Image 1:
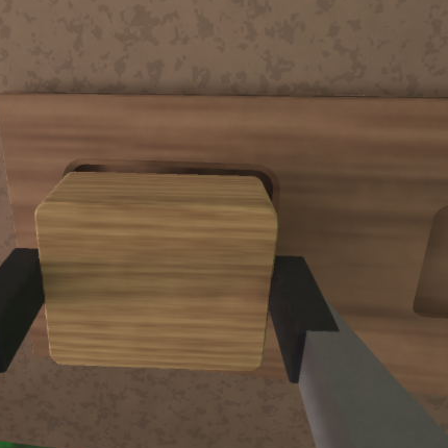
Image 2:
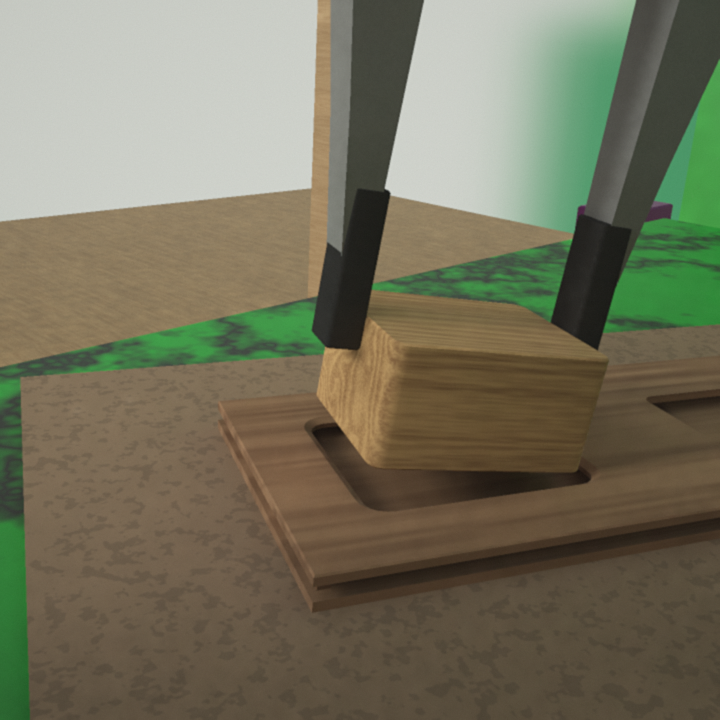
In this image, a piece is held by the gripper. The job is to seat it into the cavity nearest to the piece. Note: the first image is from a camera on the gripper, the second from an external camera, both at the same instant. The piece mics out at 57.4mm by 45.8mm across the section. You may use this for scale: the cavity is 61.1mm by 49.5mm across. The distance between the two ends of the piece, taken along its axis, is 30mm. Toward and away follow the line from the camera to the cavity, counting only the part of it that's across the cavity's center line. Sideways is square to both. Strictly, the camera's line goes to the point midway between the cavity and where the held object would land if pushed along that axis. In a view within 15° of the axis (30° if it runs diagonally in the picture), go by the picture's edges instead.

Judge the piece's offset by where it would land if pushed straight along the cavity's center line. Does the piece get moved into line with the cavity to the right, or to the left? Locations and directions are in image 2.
right
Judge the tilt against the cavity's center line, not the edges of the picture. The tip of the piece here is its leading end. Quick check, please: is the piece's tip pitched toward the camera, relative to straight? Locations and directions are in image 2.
Yes
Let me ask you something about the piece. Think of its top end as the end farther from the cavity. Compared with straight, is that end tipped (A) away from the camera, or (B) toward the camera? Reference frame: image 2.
A
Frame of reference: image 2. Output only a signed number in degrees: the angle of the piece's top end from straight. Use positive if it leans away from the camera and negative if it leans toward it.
3
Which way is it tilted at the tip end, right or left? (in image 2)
left
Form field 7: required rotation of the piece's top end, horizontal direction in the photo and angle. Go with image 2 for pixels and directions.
Left, 7°
